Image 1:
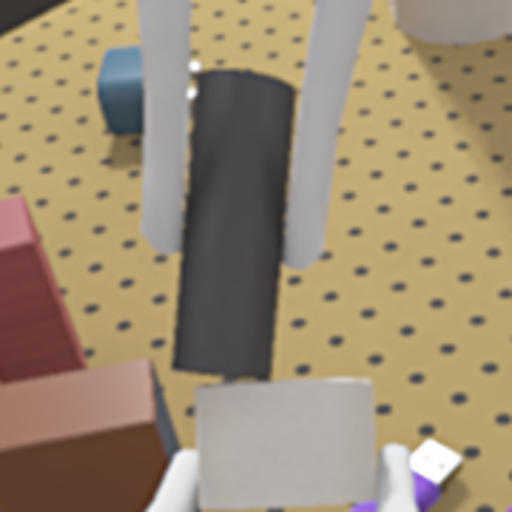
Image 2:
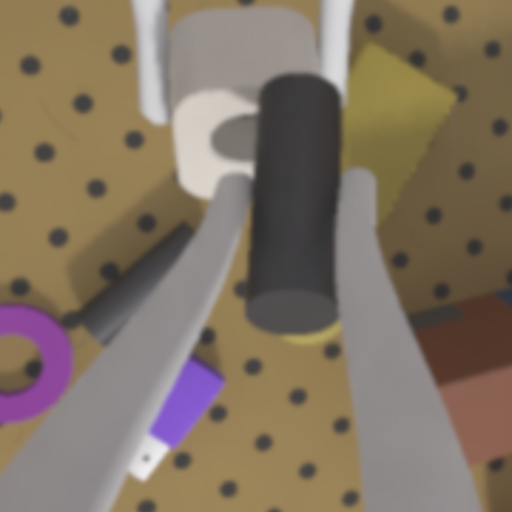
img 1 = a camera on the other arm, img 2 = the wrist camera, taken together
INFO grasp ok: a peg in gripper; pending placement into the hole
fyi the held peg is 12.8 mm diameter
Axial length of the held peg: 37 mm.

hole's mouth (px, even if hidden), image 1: [283, 387]
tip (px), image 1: [221, 375]
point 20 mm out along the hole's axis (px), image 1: [277, 241]
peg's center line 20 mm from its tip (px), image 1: [235, 218]
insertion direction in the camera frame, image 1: [0.04, 1.00, 0.03]
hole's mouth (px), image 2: [253, 140]
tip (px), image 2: [300, 99]
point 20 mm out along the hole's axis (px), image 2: [264, 248]
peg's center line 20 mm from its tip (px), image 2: [296, 208]
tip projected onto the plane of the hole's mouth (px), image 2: [299, 94]
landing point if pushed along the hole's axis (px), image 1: [221, 383]
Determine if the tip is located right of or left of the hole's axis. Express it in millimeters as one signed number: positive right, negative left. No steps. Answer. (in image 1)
-8.1
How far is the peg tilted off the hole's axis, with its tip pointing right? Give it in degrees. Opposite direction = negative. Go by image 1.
-7
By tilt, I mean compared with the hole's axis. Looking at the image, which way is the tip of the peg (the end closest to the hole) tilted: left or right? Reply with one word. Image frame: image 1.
left
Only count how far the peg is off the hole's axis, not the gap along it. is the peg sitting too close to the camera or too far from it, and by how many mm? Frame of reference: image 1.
too close to the camera, 10.8 mm
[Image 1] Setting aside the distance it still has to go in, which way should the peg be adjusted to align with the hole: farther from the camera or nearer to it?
Farther
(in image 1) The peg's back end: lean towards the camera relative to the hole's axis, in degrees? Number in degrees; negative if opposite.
2
